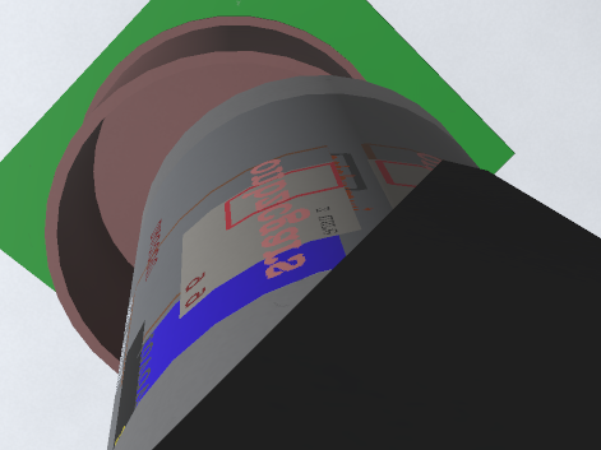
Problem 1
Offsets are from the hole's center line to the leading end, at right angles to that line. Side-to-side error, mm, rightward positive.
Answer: 13.6 mm
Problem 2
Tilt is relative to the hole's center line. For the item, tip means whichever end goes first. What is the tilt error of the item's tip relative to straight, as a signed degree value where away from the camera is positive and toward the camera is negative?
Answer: -5°
